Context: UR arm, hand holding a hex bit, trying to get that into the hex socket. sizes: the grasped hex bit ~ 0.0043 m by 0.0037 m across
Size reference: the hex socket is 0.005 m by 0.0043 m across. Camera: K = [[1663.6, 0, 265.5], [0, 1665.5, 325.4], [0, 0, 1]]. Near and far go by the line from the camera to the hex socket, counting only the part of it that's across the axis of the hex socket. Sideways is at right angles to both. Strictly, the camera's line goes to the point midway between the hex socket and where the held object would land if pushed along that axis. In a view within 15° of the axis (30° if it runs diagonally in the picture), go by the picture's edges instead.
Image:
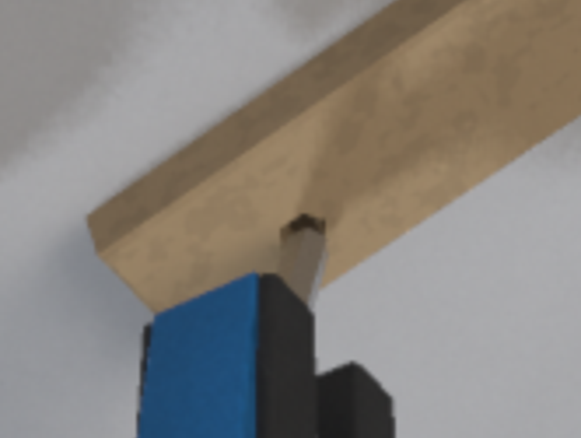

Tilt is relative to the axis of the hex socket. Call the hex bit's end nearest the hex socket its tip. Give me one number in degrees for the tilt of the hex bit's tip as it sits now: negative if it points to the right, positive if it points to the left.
-21°
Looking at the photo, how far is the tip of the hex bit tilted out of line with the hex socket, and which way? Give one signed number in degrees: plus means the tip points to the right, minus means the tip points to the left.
21°
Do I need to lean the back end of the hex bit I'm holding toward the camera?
No.
